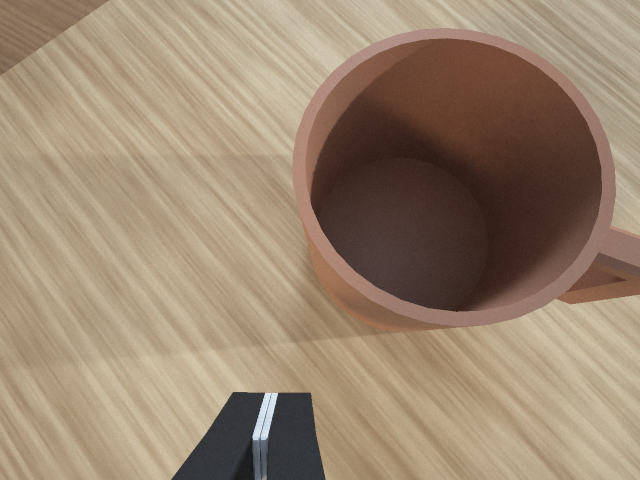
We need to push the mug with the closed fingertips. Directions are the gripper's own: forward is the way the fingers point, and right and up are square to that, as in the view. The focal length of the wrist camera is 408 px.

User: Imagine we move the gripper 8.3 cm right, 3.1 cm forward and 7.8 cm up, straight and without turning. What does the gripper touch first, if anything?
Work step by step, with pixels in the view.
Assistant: Path of the gripper's tip: (272, 412) to (550, 122)
Height above the table: 6.8 cm to 7.1 cm
After 3.0 cm, a finger hits the mug at (386, 312).
Answer: The mug

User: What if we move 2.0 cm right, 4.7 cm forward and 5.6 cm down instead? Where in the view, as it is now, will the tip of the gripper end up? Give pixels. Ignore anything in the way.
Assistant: (342, 471)

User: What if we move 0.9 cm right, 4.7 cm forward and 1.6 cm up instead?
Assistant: (312, 298)

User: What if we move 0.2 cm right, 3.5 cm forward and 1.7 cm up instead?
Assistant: (289, 309)

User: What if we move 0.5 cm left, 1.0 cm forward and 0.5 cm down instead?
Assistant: (259, 408)
